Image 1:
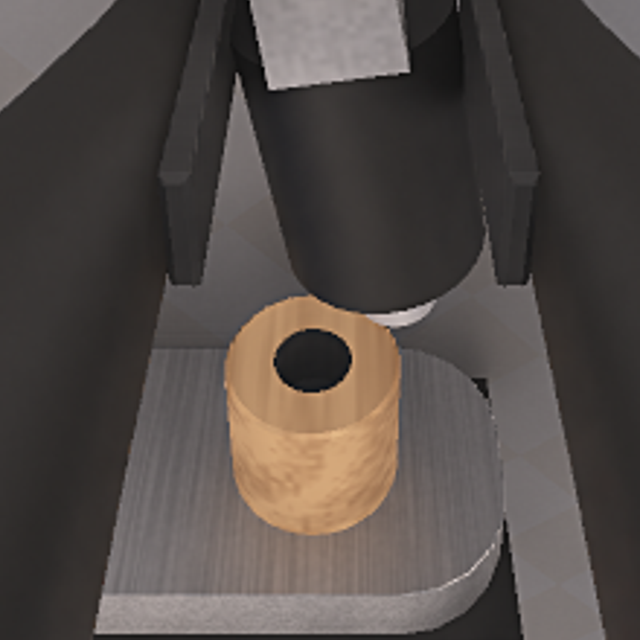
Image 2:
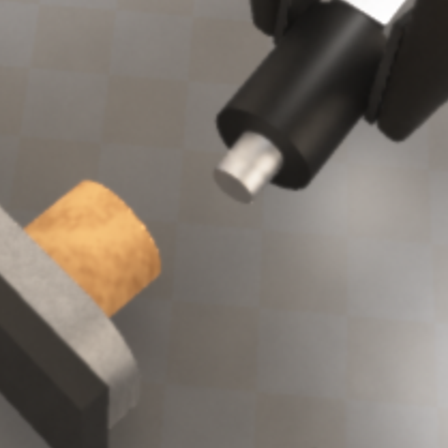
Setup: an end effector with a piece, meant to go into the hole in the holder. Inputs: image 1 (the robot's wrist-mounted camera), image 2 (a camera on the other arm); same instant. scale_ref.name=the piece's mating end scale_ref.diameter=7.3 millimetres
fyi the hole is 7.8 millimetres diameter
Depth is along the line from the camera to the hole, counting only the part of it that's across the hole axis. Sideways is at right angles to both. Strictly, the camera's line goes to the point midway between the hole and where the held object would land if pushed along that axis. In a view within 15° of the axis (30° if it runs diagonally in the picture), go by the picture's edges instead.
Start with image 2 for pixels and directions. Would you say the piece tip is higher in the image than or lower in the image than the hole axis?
Lower
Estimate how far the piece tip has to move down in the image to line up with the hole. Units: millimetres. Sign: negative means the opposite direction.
-5.9
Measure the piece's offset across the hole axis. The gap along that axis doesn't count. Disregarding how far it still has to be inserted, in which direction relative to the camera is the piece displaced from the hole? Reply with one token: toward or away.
toward
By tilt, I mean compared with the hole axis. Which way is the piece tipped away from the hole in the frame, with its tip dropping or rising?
dropping
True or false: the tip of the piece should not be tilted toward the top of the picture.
False
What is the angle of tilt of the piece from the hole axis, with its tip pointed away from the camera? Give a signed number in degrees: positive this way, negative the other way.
-0.9
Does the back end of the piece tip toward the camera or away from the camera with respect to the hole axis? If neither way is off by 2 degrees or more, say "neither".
neither
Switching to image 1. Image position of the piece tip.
(397, 294)
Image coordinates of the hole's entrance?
(312, 359)
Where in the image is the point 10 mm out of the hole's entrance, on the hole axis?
(311, 287)
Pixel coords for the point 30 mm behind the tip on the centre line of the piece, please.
(342, 16)
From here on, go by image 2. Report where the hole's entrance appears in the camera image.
(121, 227)
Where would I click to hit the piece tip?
(232, 186)
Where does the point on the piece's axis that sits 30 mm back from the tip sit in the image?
(345, 47)
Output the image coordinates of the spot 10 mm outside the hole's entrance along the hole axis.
(170, 186)
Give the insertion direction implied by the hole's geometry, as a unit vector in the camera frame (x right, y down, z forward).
[-0.72, 0.58, -0.38]
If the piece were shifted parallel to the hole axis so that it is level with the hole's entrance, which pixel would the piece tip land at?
(160, 248)
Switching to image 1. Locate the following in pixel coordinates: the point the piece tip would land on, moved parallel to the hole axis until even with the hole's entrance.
(394, 403)
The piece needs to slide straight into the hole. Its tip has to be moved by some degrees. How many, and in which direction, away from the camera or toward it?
2.3 degrees, toward the camera.
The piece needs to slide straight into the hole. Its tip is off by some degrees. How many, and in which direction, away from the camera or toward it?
2.3 degrees, away from the camera.
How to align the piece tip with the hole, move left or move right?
Left
